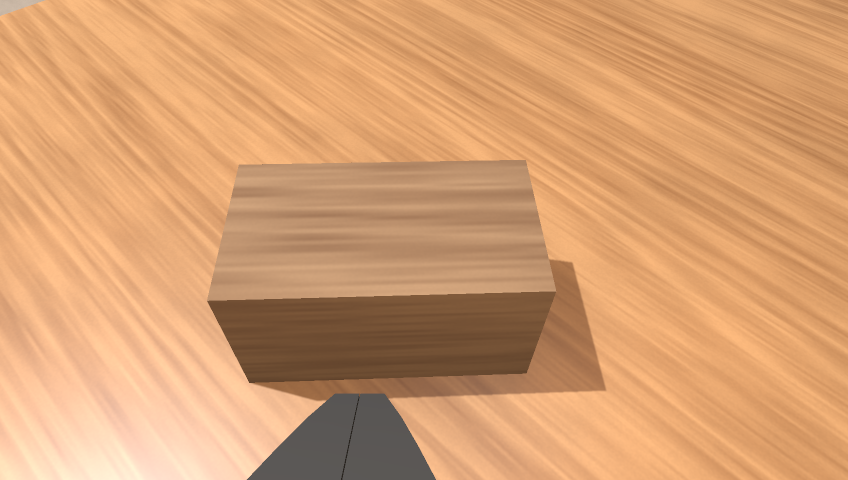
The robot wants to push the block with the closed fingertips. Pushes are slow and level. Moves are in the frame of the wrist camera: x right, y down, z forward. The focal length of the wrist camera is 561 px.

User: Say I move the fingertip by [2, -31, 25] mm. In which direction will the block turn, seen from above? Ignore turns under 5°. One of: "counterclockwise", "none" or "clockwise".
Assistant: none

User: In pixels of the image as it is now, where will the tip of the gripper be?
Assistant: [379, 260]

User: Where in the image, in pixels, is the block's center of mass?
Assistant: [386, 272]

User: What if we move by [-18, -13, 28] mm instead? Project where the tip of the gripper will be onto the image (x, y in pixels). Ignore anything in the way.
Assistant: [300, 335]

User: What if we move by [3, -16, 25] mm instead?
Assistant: [384, 323]

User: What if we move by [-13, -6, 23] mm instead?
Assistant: [316, 367]

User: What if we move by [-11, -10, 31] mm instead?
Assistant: [329, 343]

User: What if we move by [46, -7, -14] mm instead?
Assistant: [620, 410]

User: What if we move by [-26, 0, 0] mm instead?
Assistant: [227, 424]

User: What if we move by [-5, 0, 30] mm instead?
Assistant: [353, 385]
